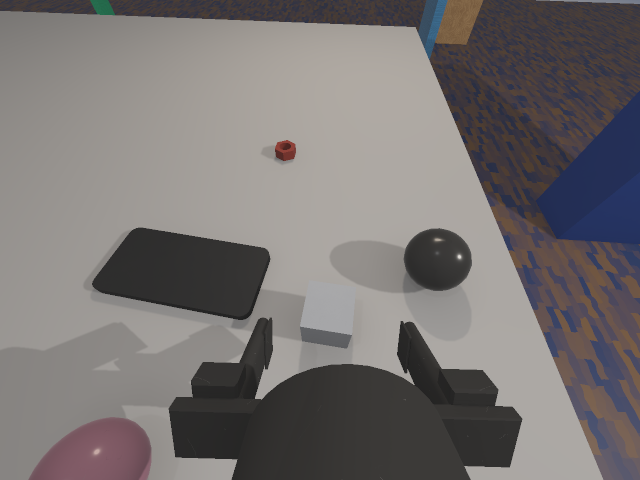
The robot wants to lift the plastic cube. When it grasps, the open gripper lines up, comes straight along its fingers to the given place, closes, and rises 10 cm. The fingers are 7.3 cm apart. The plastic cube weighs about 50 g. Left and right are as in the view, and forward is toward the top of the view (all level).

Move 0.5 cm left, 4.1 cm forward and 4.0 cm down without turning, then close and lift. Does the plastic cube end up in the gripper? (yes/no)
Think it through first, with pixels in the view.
Open fingertips: (277, 296) and (370, 299)
Their height above the table: 3.6 cm
Way in: clear.
The fingers overlap it by 1.7 cm from their tips.
Width at the pads: 4.0 cm
Once gripped, the pads press on it head-on.
Weight: about 50 g
Center of mass: (328, 314)
The pads can hold that.
Answer: yes

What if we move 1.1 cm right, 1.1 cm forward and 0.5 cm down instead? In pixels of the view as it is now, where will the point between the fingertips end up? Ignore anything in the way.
(352, 319)

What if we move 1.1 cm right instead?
(354, 336)

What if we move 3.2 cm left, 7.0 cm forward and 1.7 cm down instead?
(289, 251)

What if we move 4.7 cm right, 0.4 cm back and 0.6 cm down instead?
(414, 346)

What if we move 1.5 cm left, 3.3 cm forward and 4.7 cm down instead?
(312, 310)

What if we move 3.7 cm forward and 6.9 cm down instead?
(329, 315)

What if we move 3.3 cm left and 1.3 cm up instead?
(275, 328)
